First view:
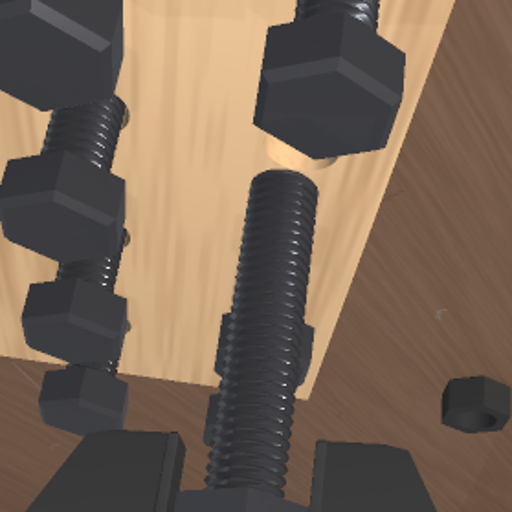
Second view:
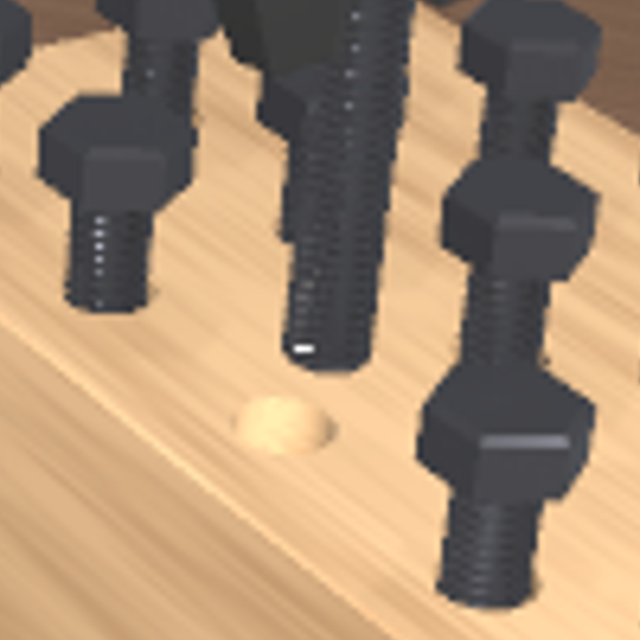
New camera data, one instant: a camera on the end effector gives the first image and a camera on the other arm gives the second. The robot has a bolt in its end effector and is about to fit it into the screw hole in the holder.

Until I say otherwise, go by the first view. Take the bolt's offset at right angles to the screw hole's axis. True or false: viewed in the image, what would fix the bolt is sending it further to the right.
True
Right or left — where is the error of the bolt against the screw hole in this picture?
Left
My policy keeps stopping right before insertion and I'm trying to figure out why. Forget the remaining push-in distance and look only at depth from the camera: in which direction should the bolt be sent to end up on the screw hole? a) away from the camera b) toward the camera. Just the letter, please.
a
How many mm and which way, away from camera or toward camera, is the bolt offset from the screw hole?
2.8 mm toward the camera.
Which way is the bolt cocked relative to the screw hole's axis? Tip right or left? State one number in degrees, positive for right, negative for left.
0
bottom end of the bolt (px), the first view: (284, 188)
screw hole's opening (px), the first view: (302, 147)
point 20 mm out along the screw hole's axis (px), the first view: (284, 290)
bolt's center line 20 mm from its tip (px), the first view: (263, 343)
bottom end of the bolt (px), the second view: (326, 353)
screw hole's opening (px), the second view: (283, 426)
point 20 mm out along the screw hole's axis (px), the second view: (305, 224)
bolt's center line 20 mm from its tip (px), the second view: (350, 145)
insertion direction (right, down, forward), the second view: [-0.16, 0.88, 0.45]
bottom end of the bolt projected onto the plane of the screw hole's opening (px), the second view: (316, 435)
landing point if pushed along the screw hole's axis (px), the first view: (292, 130)
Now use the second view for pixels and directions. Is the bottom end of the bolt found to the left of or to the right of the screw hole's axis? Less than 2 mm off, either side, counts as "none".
right
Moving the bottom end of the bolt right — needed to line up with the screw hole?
no
